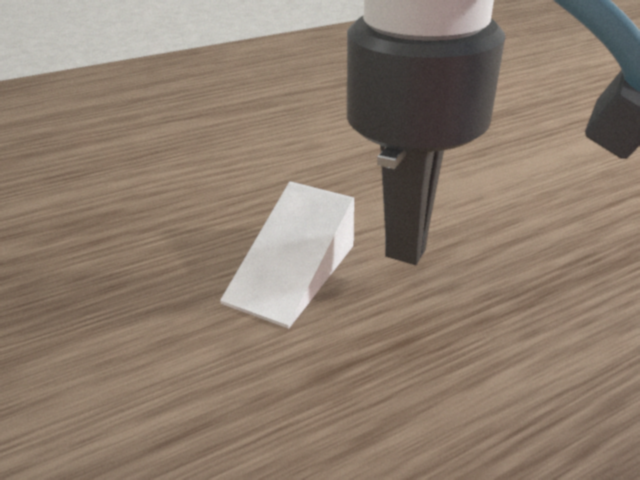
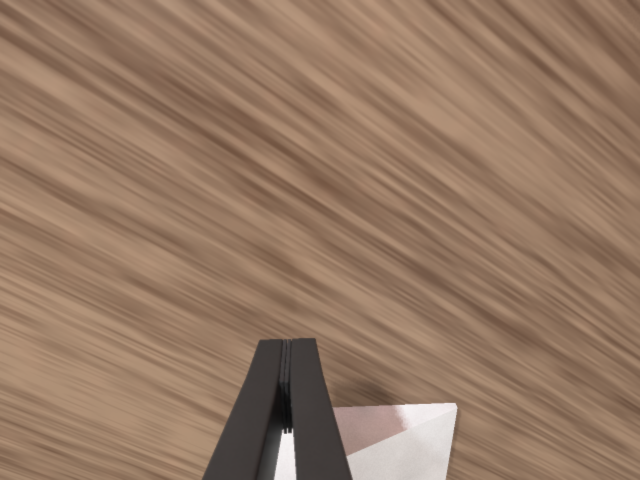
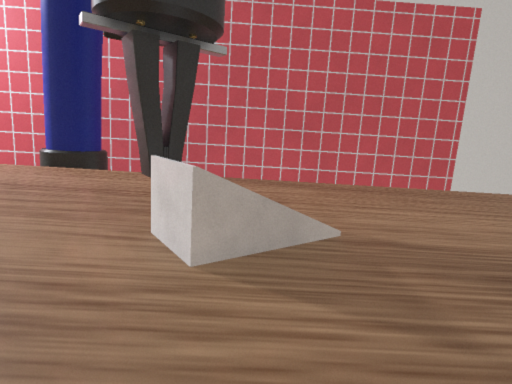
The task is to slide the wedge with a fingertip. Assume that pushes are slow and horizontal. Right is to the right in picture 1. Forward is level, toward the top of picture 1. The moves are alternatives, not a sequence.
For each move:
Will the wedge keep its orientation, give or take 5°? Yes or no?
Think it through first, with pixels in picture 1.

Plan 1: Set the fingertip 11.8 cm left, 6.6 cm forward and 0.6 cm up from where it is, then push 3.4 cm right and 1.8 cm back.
Center of mass: [299, 245]
Path: [243, 197] to [285, 209]
Looking along the push, its line passes 1.7 cm left of the center of mass.
Pushing on the left turns it clockwise.
Answer: No

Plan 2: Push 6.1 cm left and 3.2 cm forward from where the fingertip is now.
Center of mass: [299, 245]
Path: [405, 252] to [316, 227]
Looking along the push, its line passes 1.3 cm right of the center of mass.
Pushing on the right turns it counterclockwise.
Answer: No

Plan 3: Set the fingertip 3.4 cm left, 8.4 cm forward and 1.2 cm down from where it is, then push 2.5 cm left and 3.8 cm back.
Center of mass: [299, 245]
Path: [350, 202] to [319, 229]
The line of the push goes through the center of mass.
That leaves almost no lever to turn it.
Answer: Yes

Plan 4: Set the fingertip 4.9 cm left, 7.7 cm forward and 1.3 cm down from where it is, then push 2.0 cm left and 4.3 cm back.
Center of mass: [299, 245]
Path: [332, 209] to [306, 241]
The line of the push goes through the center of mass.
That leaves almost no lever to turn it.
Answer: Yes

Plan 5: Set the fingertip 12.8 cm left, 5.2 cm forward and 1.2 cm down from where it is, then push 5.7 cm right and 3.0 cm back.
Center of mass: [299, 245]
Path: [230, 226] to [303, 248]
The line of the push goes through the center of mass.
That leaves almost no lever to turn it.
Answer: Yes
